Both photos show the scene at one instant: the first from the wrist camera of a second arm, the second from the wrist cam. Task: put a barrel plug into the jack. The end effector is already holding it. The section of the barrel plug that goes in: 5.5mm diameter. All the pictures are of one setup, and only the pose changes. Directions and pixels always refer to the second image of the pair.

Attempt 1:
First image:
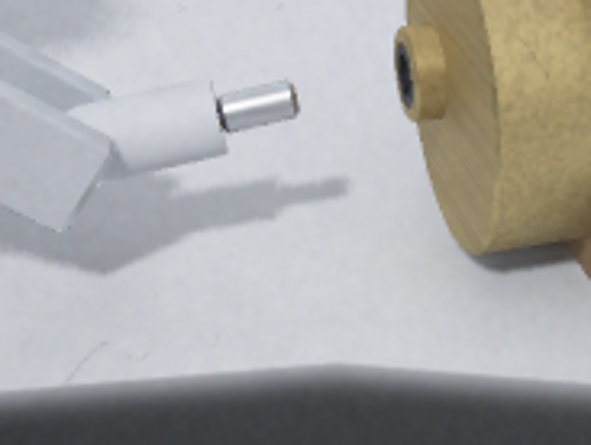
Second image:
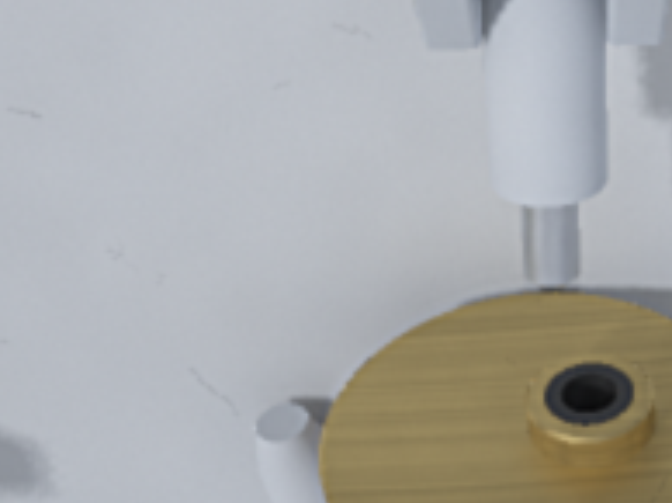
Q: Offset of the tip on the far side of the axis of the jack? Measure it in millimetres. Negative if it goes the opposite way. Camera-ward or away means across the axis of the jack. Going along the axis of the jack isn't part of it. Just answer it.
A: 0

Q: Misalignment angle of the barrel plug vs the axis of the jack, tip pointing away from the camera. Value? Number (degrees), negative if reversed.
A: -6.7

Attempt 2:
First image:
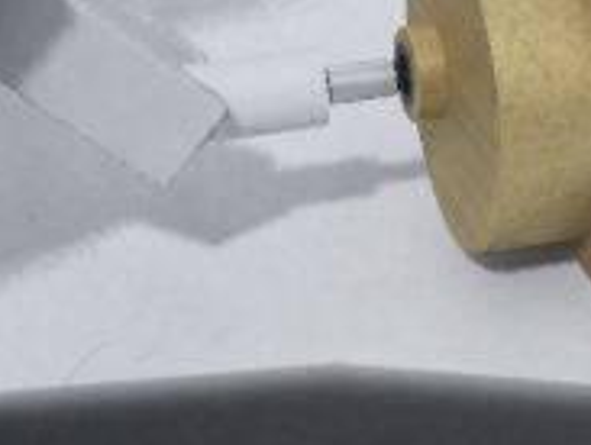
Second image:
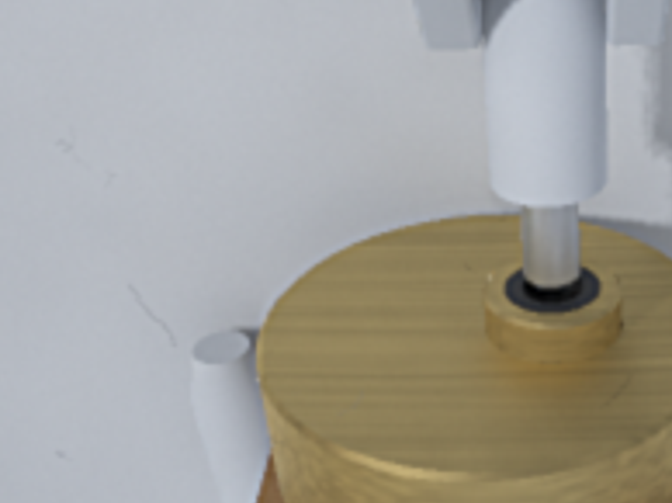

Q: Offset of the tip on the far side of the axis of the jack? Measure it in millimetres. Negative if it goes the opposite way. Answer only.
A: 0

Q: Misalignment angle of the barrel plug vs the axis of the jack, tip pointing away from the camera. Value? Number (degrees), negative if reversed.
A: 0.0

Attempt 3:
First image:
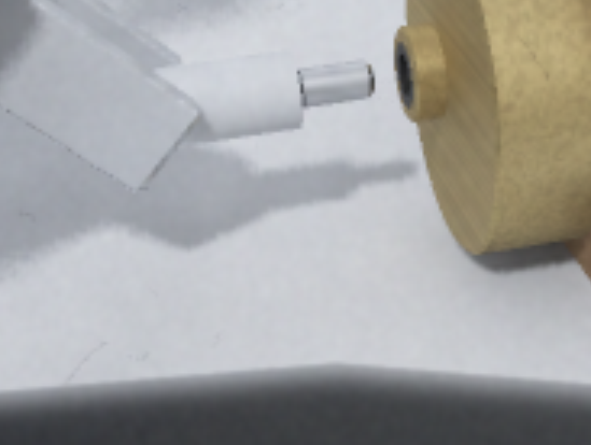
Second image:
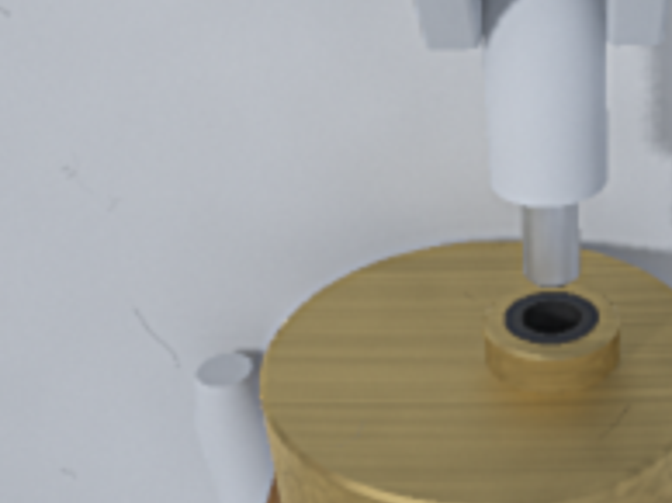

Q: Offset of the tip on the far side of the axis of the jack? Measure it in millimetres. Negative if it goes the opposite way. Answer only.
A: 0

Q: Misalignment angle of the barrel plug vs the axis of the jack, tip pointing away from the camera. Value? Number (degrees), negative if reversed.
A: -0.3
